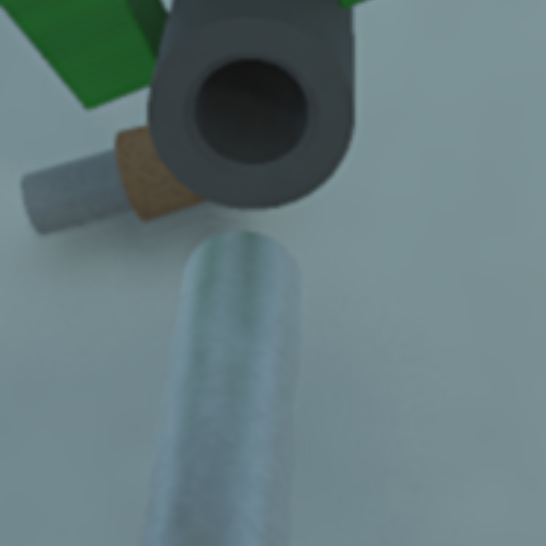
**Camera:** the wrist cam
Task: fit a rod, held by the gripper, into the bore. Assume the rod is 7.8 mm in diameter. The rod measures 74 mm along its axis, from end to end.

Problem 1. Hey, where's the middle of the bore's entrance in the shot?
x=251, y=116

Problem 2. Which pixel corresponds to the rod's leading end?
x=242, y=284

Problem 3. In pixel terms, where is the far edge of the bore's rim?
x=245, y=168

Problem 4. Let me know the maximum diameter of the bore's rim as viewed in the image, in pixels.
115 px

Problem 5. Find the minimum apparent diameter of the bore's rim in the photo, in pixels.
106 px

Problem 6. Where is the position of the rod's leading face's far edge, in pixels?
x=236, y=337

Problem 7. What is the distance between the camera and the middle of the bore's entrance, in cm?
14.3 cm

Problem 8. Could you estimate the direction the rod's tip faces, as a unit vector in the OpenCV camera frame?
[-0.04, -0.43, 0.90]

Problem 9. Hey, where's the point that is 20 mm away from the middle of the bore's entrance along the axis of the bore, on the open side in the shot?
x=237, y=235

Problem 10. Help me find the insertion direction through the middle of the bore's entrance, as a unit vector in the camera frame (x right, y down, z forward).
[-0.04, -0.43, 0.90]

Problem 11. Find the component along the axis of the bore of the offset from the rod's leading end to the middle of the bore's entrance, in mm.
17 mm

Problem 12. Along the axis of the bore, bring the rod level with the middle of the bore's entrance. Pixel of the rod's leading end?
x=254, y=179

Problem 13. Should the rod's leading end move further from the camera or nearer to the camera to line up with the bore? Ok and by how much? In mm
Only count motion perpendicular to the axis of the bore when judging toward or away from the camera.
nearer, 5 mm

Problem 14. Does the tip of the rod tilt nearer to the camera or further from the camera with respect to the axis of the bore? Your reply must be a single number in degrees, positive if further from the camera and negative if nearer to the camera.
0.0
